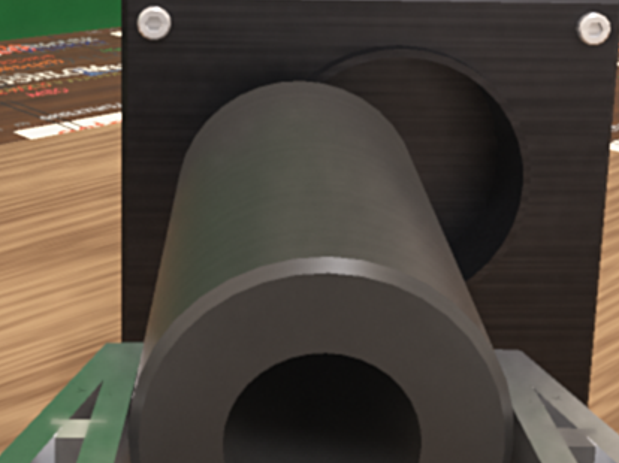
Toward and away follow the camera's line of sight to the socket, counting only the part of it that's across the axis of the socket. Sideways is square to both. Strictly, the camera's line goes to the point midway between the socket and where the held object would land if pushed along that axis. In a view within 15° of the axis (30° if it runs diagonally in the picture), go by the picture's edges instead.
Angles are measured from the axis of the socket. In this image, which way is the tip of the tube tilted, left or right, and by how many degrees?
Right, 4 degrees

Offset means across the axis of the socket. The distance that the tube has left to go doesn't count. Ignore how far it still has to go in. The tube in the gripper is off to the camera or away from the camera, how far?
To the camera, 8.3 mm.

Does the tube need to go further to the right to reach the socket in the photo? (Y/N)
Y

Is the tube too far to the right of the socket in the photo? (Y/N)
N
